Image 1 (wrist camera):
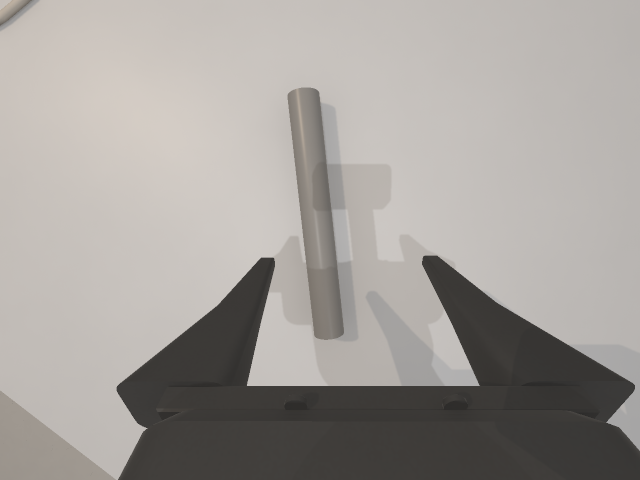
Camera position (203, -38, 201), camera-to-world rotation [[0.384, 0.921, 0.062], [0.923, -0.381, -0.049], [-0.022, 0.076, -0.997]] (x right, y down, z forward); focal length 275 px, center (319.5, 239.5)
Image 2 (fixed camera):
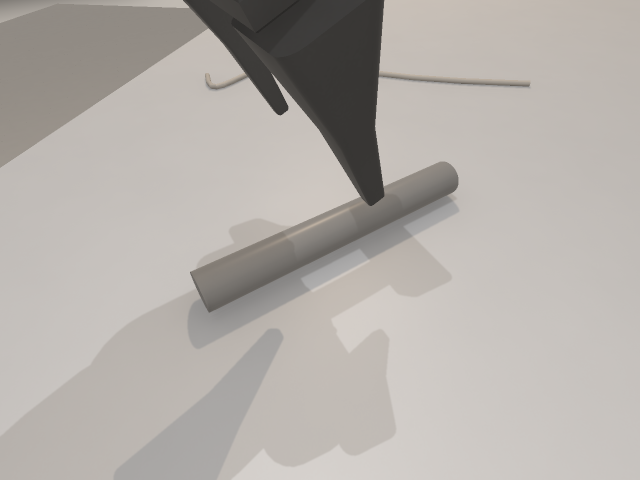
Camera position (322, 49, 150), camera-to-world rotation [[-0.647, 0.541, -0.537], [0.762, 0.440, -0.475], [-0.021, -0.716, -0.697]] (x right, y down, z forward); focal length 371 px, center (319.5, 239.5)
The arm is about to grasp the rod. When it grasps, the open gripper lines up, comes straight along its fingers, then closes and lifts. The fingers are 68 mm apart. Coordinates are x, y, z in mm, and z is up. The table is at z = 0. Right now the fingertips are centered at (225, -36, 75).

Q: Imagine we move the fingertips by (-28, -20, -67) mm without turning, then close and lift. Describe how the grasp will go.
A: It's held firmly, and lifts cleanly.

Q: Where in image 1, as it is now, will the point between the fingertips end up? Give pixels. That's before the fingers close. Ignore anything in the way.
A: (299, 220)

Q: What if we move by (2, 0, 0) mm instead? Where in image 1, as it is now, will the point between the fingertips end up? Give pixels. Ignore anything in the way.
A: (349, 264)

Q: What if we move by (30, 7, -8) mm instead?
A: (383, 308)

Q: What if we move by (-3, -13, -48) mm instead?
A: (321, 253)

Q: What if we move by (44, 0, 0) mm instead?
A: (383, 347)

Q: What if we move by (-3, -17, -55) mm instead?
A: (316, 253)

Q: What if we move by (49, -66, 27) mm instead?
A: (244, 451)

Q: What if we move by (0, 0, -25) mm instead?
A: (344, 254)

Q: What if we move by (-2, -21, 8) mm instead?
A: (302, 277)
